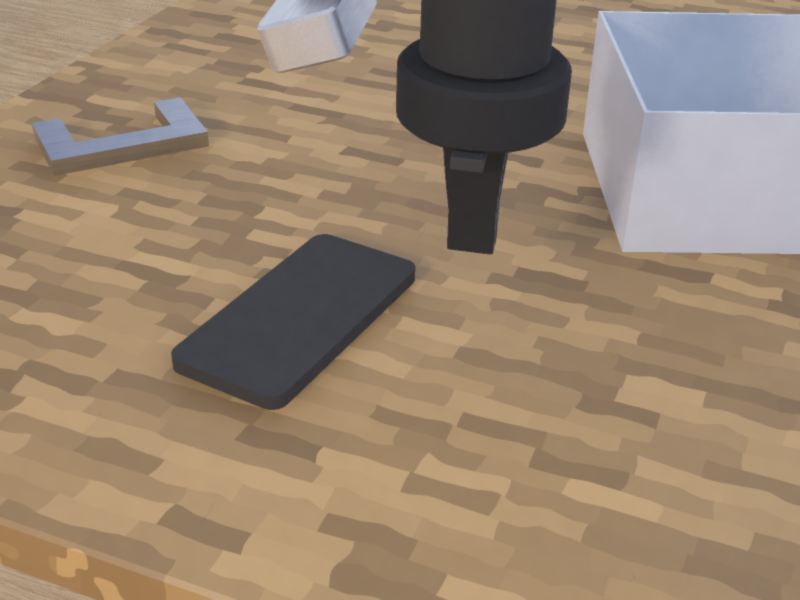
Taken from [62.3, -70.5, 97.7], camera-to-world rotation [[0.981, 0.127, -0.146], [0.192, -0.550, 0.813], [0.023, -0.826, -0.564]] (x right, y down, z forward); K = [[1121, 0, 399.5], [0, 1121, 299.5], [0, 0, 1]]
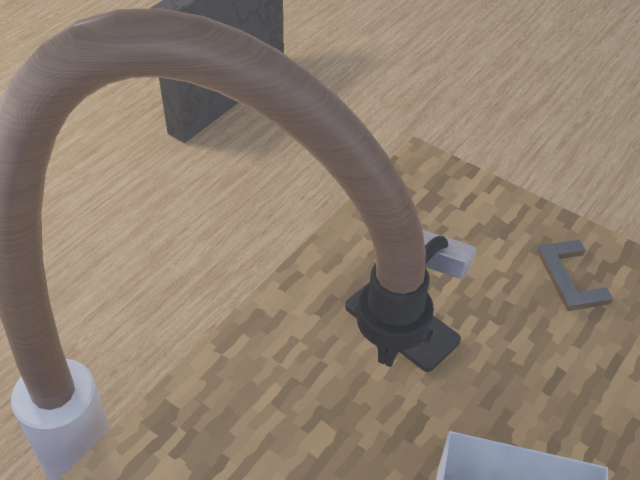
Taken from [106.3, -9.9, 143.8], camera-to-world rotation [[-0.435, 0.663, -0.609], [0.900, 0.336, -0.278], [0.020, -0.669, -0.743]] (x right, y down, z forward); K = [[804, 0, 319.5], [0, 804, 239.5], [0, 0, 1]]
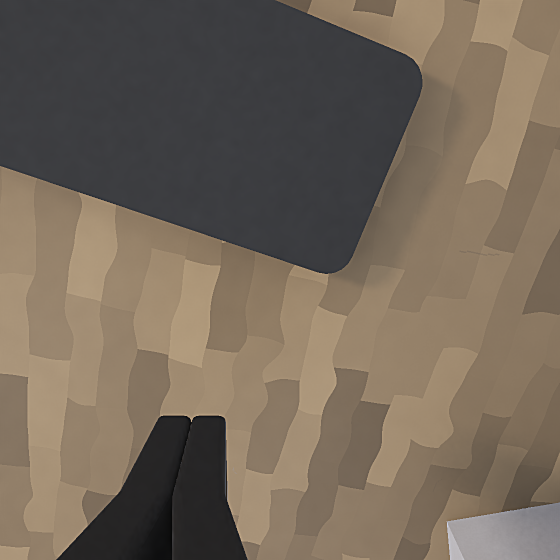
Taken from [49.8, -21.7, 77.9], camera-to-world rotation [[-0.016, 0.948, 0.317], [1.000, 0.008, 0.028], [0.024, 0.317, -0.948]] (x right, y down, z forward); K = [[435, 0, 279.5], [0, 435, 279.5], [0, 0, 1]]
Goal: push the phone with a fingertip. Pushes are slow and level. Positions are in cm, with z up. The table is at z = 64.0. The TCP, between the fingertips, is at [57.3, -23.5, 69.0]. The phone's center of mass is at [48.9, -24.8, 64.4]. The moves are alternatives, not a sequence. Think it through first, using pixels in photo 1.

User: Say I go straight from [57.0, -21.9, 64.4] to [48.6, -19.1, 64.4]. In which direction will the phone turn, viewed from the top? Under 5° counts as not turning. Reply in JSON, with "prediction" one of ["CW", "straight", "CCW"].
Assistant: Center of mass: [300, 313]
Path: [464, 301] to [322, 254]
Looking along the push, its line passes 5.3 cm right of the center of mass.
Pushing on the right turns it counterclockwise.
Answer: {"prediction": "CCW"}

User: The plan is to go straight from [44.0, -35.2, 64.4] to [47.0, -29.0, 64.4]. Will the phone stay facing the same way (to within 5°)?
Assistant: Center of mass: [300, 313]
Path: [134, 428] to [240, 355]
Looking along the push, its line passes 0.1 cm right of the center of mass.
That leaves almost no lever to turn it.
Answer: Yes.

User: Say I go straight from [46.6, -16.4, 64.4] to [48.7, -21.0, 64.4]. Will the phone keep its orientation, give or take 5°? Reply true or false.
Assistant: Center of mass: [300, 313]
Path: [301, 227] to [316, 273]
Looking along the push, its line passes 1.4 cm left of the center of mass.
Pushing on the left turns it clockwise.
Answer: false
